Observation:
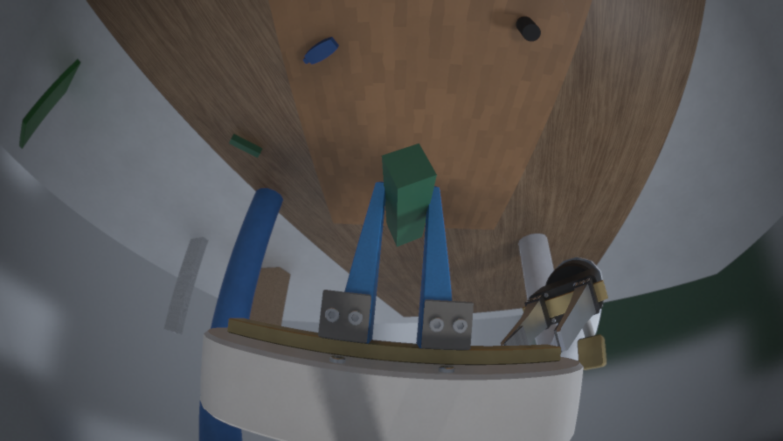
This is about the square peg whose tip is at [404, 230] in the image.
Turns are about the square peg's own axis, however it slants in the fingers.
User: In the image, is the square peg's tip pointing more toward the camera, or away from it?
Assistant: away

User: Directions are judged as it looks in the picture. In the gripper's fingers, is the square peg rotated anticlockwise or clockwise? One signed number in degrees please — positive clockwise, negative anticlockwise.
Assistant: -28

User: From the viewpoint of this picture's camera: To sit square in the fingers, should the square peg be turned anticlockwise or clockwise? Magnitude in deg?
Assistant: 28 degrees clockwise

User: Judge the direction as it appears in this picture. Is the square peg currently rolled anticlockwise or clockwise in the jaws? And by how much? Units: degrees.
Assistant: 28 degrees anticlockwise

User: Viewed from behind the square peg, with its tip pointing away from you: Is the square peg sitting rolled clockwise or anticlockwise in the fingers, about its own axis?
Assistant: anticlockwise
